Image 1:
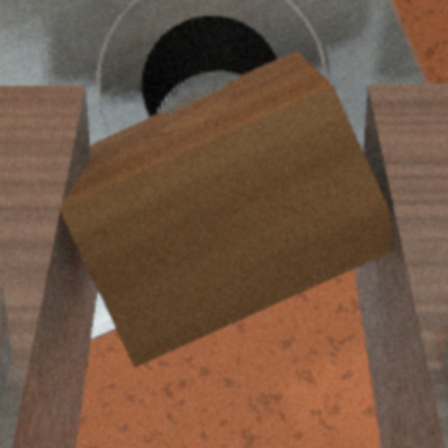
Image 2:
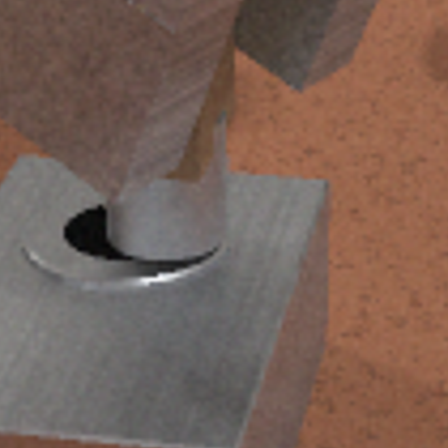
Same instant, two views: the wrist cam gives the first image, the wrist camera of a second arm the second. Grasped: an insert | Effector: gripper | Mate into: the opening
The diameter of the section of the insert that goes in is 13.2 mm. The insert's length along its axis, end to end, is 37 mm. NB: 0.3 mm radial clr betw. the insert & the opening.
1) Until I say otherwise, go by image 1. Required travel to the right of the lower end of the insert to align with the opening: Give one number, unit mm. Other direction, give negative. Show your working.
Leading end at x=219, y=137, opening at x=211, y=85
Gap along the axis ≈ 0.5 mm
Pushed straight in, it lands at x=219, y=136
Its miss has a component of 7.2 px to the right
Scale that way ≈ 10.21 px/mm
Offset = 7.2 / 10.21 = 0.7 mm
Answer: -0.7
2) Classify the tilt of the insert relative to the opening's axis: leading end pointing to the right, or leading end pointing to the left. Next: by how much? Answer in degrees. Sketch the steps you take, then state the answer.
Leading end at x=219, y=137
30 mm back along its center line: x=229, y=205
If it were straight, that would be at x=216, y=227
The difference has a component of 12.9 px to the right
At about 14.0 px/mm, that's 12.9 / 14.0 = 0.9 mm
Its back end leans asin(0.9 / 30) = 2° that way, so its leading end points to the left
Answer: Left, 2 degrees
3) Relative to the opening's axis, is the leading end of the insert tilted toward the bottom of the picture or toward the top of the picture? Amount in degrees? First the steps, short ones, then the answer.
Leading end at x=219, y=137
30 mm back along its center line: x=229, y=205
If it were straight, that would be at x=216, y=227
The difference has a component of 22.0 px toward the top of the picture
At about 13.61 px/mm, that's 22.0 / 13.61 = 1.6 mm
Its back end leans asin(1.6 / 30) = 3° that way, so its leading end points toward the bottom of the picture
Answer: Down, 3 degrees
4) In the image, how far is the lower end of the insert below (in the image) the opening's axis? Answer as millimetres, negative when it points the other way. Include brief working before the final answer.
Leading end at x=219, y=137, opening at x=211, y=85
Gap along the axis ≈ 0.5 mm
Pushed straight in, it lands at x=219, y=136
Its miss has a component of 50.7 px toward the bottom of the picture
Scale that way ≈ 10.05 px/mm
Offset = 50.7 / 10.05 = 5.0 mm
Answer: 5.0
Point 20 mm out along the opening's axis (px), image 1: x=208, y=127
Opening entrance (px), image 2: x=127, y=230
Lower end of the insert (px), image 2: x=168, y=236
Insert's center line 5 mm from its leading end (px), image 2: x=166, y=193
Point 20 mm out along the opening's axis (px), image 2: x=122, y=60
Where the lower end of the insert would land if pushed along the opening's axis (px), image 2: x=168, y=240
